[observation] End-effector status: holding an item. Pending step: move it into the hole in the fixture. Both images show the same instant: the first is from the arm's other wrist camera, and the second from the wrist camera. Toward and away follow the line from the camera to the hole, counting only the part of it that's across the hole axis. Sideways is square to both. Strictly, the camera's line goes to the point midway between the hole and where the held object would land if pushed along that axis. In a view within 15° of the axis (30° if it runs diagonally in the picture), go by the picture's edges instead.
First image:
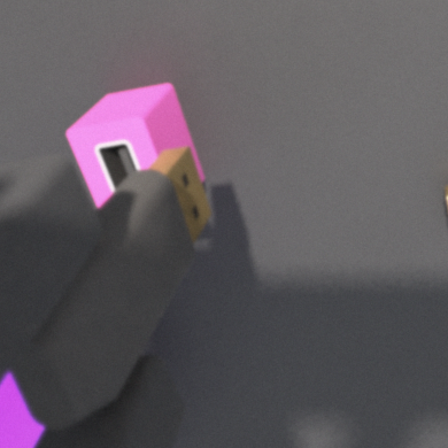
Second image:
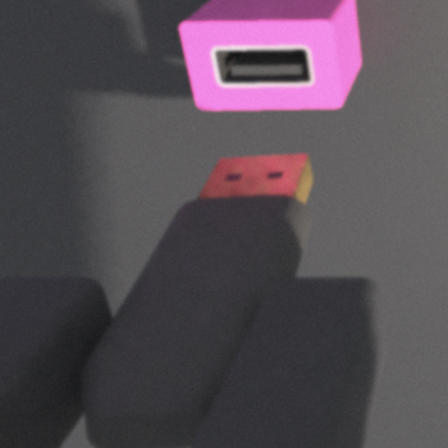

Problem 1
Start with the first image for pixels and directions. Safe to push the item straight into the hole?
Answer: Not yet. Tilt the item's back end 3 degrees right and 3 degrees farther from the camera, pivoting on its tip. Move the item 8 mm left and 10 mm farther from the camera. Then push it straight in.
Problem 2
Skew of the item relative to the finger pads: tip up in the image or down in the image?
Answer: Down
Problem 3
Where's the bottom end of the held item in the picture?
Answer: [187, 182]
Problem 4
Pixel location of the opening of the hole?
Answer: [125, 178]
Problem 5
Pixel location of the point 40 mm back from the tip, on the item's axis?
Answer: [63, 355]
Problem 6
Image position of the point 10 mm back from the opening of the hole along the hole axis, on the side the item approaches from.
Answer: [100, 209]
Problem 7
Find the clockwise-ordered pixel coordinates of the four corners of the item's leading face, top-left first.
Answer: [162, 150], [190, 145], [212, 214], [185, 218]
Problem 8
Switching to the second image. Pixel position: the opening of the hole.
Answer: [263, 66]
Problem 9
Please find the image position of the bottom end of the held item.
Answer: [267, 169]
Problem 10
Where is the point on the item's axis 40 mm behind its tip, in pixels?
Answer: [168, 393]
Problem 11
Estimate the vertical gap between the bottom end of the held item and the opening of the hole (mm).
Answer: 6 mm
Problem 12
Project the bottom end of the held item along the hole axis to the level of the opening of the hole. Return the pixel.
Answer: [279, 148]
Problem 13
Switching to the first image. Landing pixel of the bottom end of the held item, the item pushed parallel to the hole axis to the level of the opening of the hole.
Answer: [198, 164]
